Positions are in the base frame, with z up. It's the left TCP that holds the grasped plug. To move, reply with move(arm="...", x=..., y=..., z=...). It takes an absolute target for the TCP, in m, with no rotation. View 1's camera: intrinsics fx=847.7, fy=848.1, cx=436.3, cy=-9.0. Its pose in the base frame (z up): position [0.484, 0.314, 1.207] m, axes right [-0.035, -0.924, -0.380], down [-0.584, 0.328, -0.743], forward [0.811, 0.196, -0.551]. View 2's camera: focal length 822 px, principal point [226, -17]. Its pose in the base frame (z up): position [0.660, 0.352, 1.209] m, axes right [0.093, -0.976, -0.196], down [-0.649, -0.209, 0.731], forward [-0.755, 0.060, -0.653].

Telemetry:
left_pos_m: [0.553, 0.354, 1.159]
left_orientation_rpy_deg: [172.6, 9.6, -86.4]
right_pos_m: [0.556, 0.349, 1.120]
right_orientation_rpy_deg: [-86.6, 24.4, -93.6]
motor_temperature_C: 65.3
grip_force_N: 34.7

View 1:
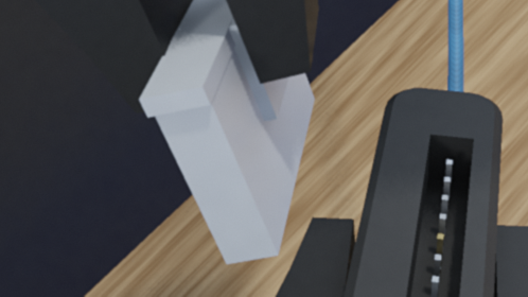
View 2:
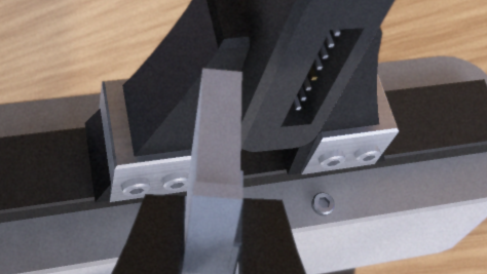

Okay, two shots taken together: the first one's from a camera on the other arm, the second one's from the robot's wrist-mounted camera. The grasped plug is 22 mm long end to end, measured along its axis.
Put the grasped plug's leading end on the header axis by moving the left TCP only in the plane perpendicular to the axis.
move(arm="left", x=0.552, y=0.336, z=1.151)
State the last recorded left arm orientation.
[172.6, 9.6, -86.4]
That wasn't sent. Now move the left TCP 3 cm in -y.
move(arm="left", x=0.553, y=0.324, z=1.159)
